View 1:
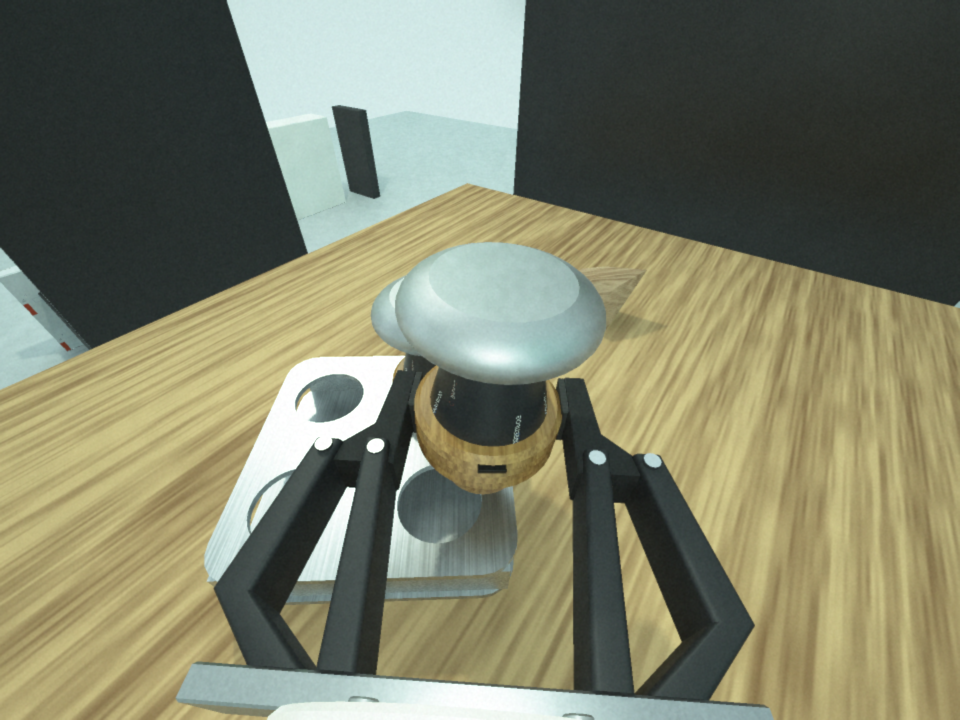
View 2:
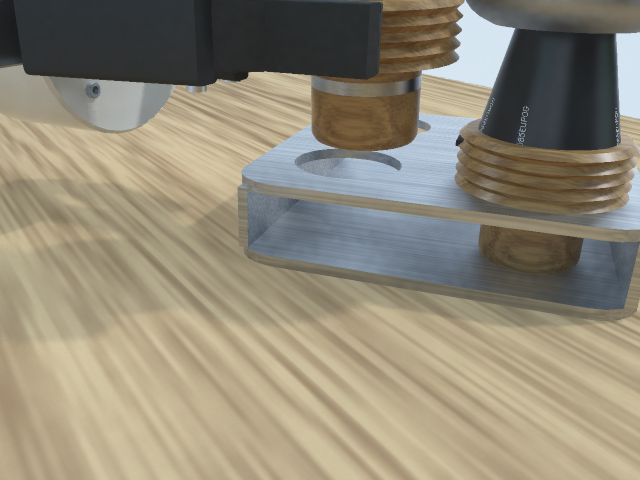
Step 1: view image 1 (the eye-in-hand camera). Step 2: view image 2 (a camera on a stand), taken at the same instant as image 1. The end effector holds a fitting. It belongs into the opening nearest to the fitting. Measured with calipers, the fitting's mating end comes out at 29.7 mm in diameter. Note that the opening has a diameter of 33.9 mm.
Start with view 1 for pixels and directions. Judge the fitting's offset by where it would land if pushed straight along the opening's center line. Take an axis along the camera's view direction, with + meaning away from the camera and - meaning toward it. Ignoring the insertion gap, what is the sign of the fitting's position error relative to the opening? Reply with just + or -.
+

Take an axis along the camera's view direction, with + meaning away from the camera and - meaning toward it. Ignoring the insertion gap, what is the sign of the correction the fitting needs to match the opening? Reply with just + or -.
-

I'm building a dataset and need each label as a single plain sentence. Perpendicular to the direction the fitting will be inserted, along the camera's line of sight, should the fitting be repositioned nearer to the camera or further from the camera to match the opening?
It should be repositioned nearer to the camera.

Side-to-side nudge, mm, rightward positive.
-17.3 mm

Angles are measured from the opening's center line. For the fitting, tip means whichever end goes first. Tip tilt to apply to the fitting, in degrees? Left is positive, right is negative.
-3°

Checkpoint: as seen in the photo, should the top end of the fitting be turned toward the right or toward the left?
left
